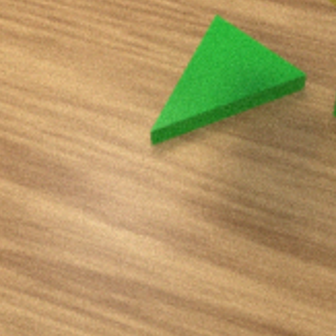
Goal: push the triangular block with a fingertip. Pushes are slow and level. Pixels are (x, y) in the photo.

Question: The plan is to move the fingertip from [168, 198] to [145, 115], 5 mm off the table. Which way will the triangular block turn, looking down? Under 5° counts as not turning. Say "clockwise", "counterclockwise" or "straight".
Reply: clockwise
